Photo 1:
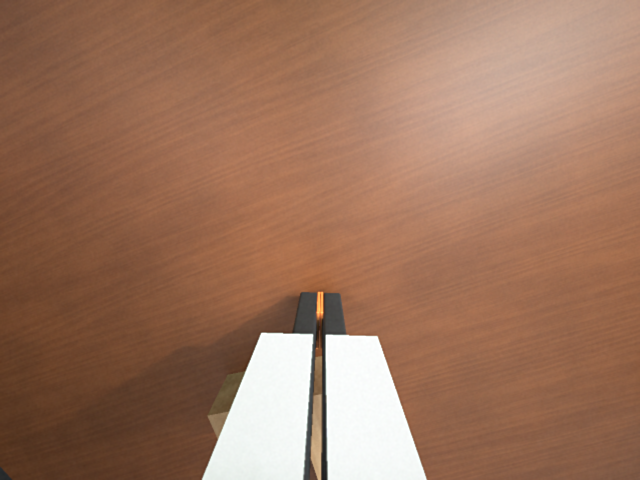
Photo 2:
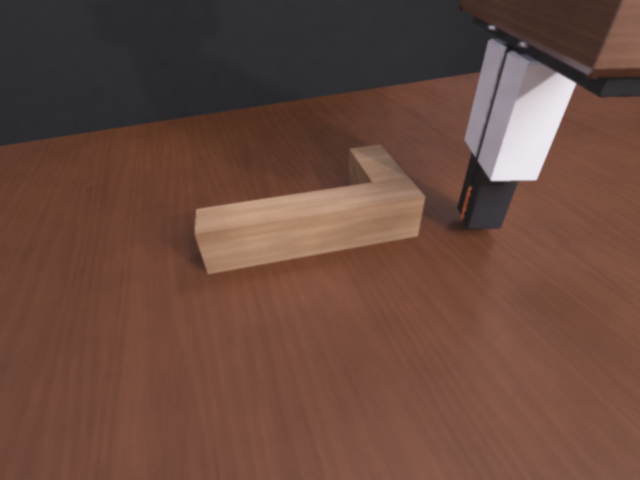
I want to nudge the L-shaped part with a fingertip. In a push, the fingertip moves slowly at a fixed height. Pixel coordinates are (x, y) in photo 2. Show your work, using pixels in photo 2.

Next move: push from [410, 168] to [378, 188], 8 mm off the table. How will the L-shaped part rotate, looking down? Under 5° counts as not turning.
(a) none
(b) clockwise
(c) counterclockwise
Center of mass: [331, 210]
The line of the push goes through the center of mass.
That leaves almost no lever to turn it.
Answer: a
